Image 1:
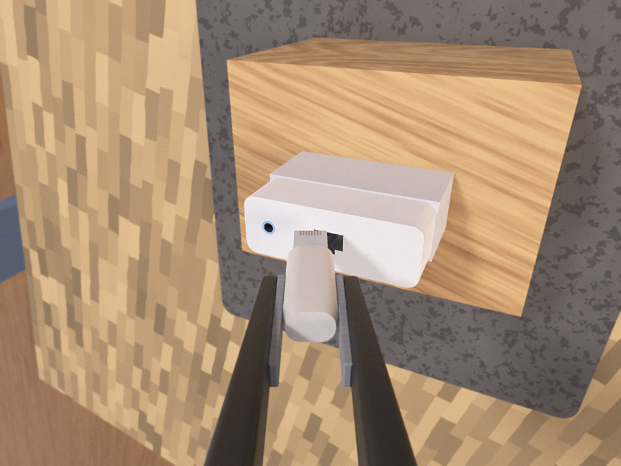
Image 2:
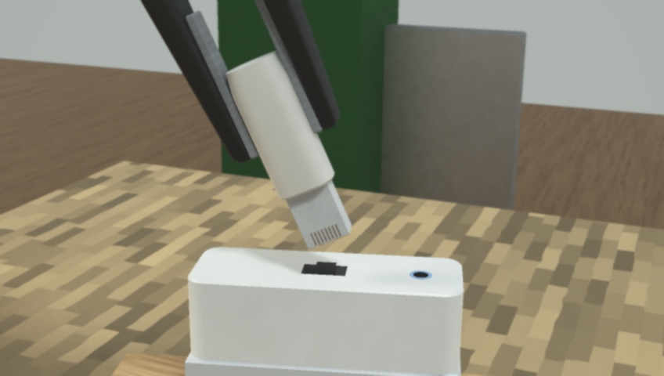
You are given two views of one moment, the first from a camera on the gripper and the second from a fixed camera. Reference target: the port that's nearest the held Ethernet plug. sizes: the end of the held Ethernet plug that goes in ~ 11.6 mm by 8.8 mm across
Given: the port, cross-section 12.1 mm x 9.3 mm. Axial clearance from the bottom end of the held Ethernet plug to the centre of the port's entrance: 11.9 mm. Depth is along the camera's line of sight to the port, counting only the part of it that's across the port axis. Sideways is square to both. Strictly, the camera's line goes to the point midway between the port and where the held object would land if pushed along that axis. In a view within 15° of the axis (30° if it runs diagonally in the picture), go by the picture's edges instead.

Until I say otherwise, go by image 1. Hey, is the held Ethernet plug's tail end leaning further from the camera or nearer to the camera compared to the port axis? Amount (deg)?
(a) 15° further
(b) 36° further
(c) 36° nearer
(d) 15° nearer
d
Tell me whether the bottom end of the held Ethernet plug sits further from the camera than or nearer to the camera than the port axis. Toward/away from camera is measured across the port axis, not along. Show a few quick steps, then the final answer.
Image 1: tip at (310, 238), port at (328, 240)
Image 2: tip at (330, 237), port at (324, 269)
Let g be the gap along the axis, d the offset away from image 1's camera, and s the offset to the right in image 1
s ≈ -5.6 mm
In image 1 it looks 3.6 mm out along the axis: 0.58 g + 0.81 d + 0.02 s = 3.6
In image 2 it looks 8.4 mm out along the axis: 0.92 g + 0.29 d + 0.25 s = 8.4
Solving: g = 11.9 mm, d = -3.9 mm
Answer: nearer
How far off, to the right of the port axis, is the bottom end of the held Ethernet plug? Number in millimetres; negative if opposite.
-5.6
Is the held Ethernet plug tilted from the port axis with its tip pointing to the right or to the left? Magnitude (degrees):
19° left
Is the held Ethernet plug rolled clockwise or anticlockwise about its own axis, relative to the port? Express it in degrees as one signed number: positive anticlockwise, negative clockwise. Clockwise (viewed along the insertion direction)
0
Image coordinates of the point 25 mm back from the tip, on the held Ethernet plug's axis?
(310, 276)
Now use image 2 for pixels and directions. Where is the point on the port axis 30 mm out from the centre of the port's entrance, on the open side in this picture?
(325, 164)
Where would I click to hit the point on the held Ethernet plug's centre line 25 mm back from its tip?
(291, 152)
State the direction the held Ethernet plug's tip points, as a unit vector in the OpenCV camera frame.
[0.40, 0.89, 0.24]
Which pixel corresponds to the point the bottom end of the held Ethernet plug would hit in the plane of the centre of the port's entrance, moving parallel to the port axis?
(330, 279)
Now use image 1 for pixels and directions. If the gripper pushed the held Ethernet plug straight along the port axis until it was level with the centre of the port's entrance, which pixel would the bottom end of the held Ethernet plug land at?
(323, 224)
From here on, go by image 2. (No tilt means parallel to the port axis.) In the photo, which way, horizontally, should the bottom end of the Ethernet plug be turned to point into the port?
Left
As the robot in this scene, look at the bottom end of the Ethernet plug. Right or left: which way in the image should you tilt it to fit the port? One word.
left
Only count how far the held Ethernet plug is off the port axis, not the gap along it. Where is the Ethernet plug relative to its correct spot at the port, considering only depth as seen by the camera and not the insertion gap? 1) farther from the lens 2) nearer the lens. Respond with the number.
2
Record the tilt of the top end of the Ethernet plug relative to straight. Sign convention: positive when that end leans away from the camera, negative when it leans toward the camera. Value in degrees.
2°
